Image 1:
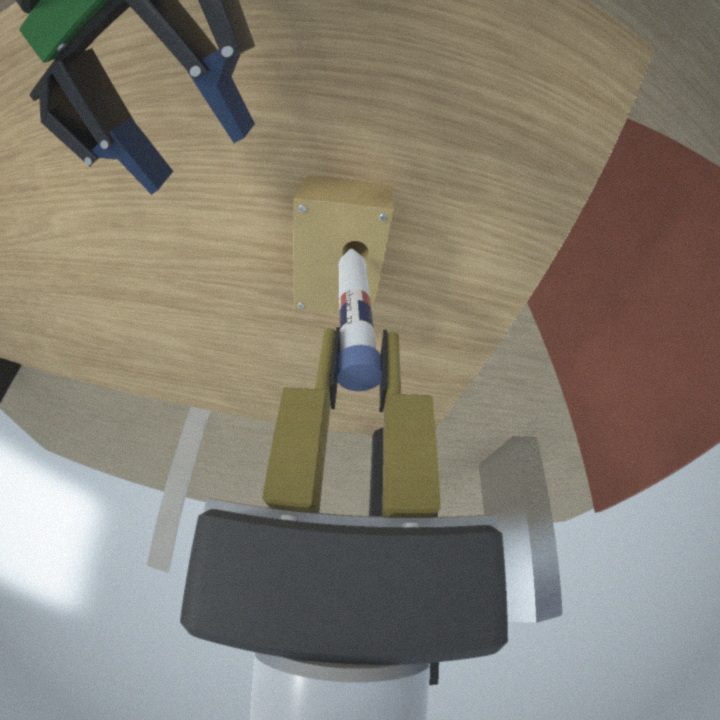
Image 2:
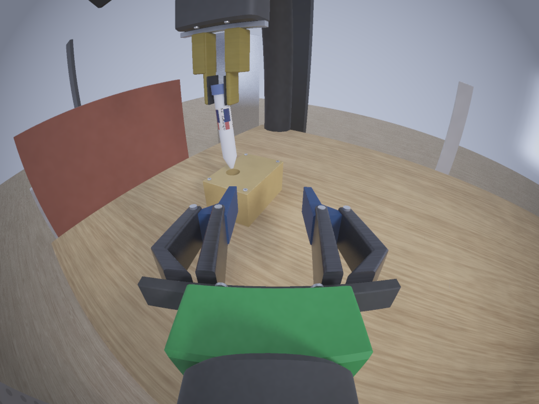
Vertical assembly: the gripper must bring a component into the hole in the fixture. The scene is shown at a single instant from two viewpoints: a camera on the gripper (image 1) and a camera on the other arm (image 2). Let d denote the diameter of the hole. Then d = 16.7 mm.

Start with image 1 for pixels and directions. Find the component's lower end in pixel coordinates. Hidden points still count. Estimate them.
(351, 251)

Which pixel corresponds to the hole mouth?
(355, 252)

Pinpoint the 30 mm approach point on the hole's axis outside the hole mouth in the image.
(352, 279)

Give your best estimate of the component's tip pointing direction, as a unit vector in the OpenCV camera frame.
[-0.06, -0.77, 0.63]

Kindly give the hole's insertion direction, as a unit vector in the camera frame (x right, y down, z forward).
[0.05, -0.77, 0.64]

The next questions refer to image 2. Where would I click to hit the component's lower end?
(231, 167)

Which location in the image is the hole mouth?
(232, 172)

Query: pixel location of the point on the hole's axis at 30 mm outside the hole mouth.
(231, 148)

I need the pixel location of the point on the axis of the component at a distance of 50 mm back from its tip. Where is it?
(225, 125)

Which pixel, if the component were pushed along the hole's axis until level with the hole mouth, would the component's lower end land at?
(232, 174)

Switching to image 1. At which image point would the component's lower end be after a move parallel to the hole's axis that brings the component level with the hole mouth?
(352, 244)

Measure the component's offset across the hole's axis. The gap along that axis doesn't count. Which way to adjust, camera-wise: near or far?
Far.

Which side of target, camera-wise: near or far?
Near.

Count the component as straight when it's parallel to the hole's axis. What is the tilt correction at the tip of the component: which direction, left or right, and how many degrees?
Right, 6°

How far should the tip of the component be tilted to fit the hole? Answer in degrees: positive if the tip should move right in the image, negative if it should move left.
+6°

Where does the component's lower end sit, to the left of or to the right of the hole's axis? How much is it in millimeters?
left, 2.5 mm

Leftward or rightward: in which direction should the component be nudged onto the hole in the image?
Rightward

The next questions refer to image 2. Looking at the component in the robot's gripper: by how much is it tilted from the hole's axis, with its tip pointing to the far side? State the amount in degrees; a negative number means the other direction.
-3

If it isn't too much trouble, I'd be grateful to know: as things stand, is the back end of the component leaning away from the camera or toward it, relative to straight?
Away
